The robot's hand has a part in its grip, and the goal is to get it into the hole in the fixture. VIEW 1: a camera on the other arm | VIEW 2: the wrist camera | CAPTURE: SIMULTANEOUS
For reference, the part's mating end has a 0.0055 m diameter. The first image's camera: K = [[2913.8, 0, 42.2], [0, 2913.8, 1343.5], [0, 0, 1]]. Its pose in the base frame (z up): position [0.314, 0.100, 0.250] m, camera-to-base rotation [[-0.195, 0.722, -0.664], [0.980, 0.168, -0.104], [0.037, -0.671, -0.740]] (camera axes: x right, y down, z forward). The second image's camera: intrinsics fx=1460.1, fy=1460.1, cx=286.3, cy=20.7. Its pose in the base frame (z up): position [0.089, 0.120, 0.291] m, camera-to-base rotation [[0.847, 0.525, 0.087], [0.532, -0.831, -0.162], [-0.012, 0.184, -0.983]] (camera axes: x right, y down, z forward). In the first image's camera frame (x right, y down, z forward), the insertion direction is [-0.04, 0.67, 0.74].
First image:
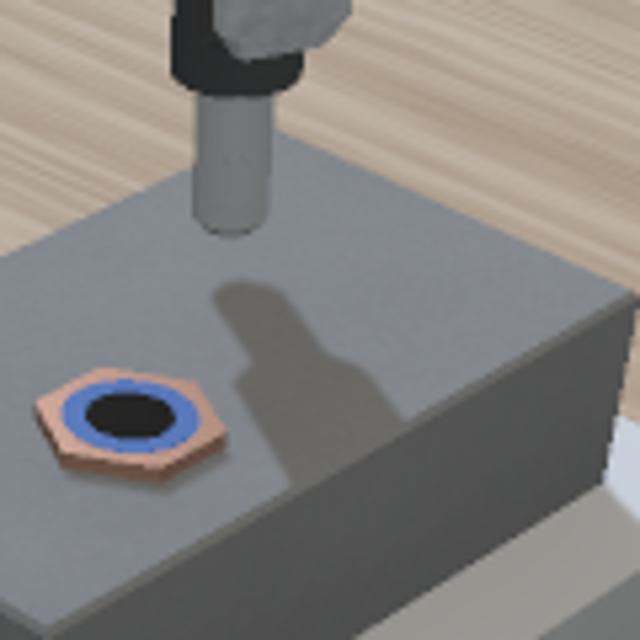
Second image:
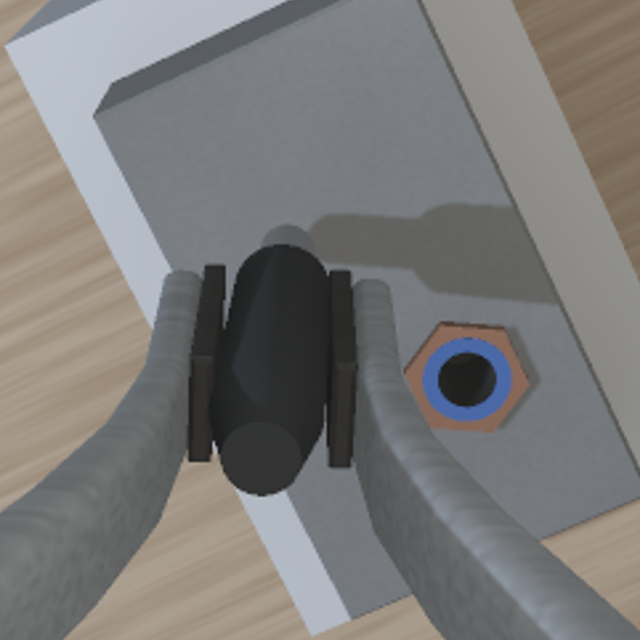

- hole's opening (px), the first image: (130, 416)
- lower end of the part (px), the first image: (229, 225)
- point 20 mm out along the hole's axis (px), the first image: (149, 123)
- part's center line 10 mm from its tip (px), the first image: (235, 85)
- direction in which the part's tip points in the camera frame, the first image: [0.00, 0.69, 0.73]
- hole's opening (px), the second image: (467, 379)
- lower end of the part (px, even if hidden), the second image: (288, 247)
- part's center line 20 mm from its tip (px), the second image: (277, 330)
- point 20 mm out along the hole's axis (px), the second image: (491, 473)
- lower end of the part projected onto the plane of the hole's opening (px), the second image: (288, 240)
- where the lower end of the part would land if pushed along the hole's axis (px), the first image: (227, 253)
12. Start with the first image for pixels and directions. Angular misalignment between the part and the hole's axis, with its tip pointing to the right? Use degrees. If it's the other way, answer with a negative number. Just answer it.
2
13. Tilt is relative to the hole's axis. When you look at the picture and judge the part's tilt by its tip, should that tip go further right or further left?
The tip should go further left.
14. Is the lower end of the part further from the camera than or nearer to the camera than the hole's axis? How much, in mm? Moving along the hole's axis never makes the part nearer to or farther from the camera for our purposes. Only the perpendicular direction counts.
23.3 mm further
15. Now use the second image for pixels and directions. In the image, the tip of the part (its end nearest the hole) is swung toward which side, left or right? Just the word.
right
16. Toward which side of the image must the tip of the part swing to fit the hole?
Left
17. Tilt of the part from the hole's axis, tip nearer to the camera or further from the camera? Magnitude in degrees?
1° nearer
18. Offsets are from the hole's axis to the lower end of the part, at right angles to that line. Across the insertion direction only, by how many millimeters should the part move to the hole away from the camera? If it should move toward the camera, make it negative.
+17.5 mm
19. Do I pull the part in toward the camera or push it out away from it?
Push it out away from the camera, 17.5 mm.
